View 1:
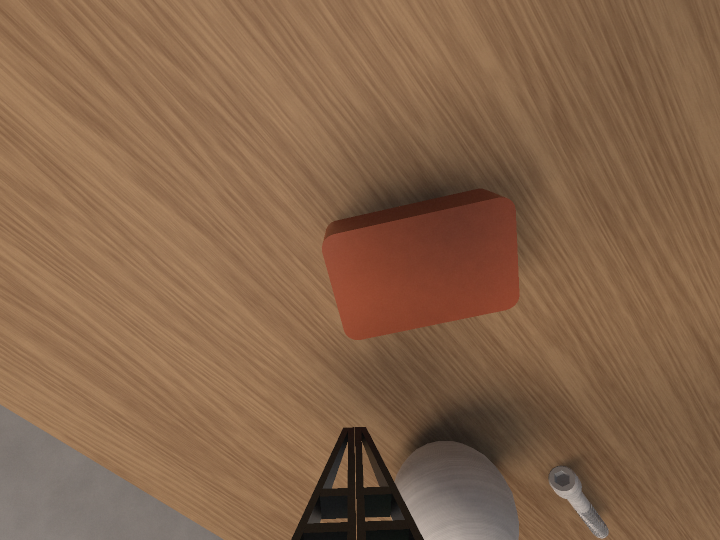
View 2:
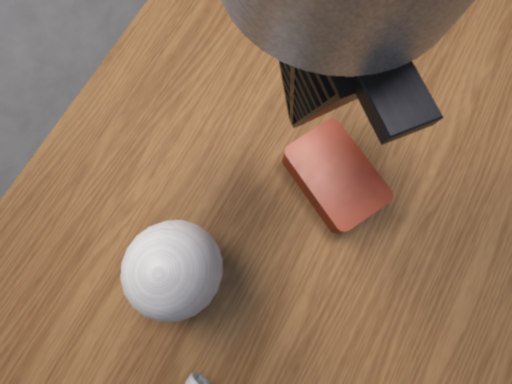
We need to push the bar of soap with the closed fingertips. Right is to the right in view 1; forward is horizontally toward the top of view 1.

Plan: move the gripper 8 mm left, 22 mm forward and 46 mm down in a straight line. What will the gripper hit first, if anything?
Nothing
